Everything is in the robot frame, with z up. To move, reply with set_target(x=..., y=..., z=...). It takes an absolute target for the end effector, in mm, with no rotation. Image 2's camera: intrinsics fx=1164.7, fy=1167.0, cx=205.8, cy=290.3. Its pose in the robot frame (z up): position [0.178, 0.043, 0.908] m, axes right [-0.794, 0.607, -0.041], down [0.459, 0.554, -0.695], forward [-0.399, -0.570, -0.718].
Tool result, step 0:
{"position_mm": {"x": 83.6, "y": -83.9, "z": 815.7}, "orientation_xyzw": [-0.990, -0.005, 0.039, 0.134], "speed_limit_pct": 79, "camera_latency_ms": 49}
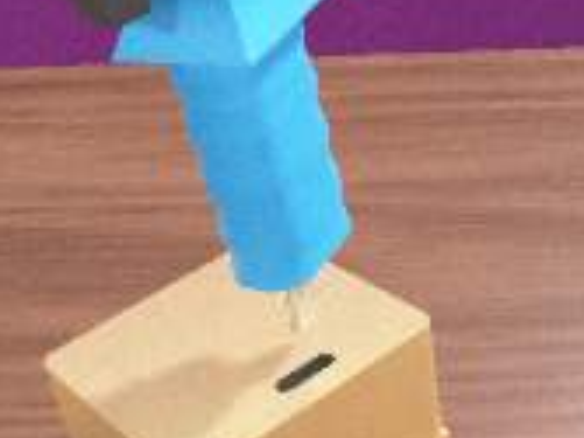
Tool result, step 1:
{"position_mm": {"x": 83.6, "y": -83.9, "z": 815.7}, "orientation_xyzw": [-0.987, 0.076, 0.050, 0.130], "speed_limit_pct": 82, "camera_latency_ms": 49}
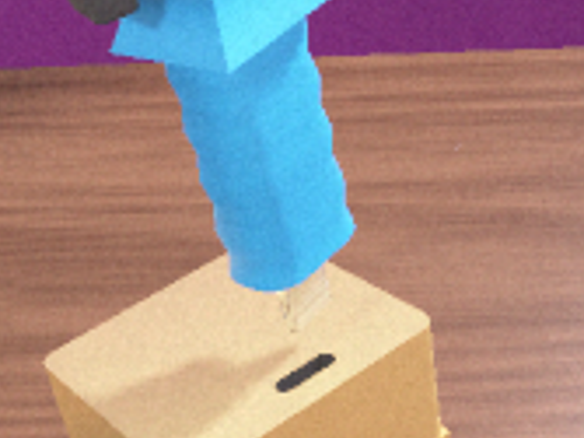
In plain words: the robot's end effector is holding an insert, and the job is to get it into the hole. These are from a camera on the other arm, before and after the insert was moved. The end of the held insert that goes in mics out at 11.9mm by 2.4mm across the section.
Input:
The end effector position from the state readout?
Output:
{"x": 83.6, "y": -83.9, "z": 815.7}

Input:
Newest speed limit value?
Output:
82%

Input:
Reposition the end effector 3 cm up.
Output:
set_target(x=83.6, y=-83.9, z=845.7)
